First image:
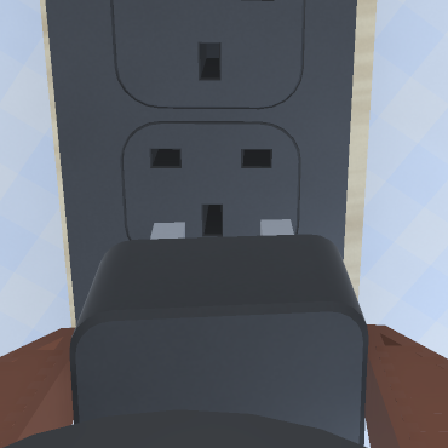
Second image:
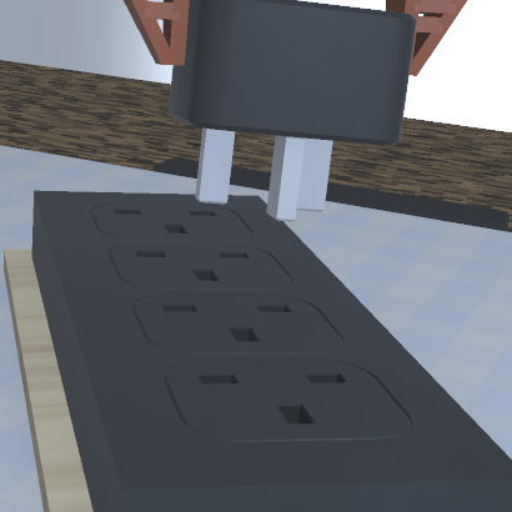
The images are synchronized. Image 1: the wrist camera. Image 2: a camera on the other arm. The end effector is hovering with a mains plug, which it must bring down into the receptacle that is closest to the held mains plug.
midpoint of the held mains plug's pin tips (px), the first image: (223, 270)
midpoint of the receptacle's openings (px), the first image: (211, 193)
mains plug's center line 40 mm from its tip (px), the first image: (223, 391)
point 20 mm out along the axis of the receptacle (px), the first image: (205, 235)
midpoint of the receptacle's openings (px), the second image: (235, 322)
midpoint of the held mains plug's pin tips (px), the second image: (270, 212)
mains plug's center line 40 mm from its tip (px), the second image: (294, 20)
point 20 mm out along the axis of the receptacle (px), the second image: (243, 235)
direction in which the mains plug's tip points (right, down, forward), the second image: [-0.11, 0.97, 0.20]
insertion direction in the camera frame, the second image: [-0.07, 0.95, 0.31]
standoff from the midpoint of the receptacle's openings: 26 mm
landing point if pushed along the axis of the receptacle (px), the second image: (260, 329)
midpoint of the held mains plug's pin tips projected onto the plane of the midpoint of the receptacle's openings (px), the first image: (229, 210)
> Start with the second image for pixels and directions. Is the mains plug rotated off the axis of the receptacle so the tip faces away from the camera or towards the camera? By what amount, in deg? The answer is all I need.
towards, 7 degrees
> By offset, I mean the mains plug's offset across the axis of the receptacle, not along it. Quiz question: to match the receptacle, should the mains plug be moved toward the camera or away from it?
Away from it
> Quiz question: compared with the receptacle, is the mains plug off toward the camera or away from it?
Toward it
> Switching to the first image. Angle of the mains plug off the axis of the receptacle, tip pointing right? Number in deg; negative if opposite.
-3
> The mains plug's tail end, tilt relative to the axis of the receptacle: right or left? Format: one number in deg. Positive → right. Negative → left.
3
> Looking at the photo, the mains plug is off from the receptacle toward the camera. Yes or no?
No
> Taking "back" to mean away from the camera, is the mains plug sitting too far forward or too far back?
too far back
